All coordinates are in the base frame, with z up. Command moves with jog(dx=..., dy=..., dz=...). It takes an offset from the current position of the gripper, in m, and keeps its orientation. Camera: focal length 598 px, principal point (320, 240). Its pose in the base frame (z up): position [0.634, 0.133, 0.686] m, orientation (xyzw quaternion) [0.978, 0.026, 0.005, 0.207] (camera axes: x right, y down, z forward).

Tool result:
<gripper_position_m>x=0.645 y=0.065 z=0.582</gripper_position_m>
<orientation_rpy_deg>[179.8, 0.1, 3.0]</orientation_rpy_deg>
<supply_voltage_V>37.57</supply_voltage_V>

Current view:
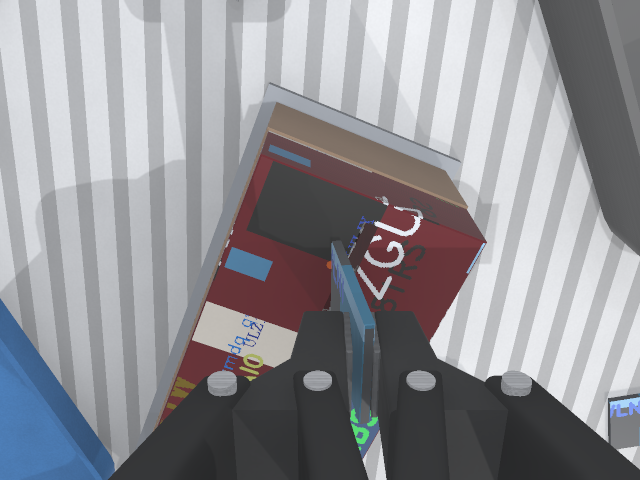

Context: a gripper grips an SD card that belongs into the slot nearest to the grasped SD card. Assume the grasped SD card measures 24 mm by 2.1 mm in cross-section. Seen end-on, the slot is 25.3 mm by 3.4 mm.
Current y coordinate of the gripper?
0.065 m

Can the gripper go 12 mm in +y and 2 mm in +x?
jog(dx=0.002, dy=0.012, dz=0.000)
